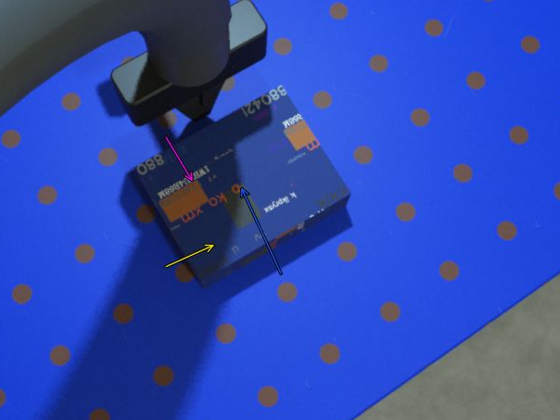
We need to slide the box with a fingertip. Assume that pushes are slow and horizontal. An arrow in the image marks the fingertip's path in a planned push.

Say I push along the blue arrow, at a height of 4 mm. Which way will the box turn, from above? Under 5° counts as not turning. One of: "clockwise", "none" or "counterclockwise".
none
